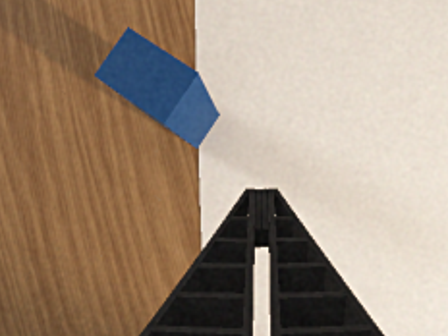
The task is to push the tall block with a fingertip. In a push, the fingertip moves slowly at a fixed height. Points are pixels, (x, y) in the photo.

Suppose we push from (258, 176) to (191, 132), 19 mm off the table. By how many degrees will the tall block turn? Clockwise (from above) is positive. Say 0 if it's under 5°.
12

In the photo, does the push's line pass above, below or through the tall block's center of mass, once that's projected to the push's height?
Below it

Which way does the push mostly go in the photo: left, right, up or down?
left
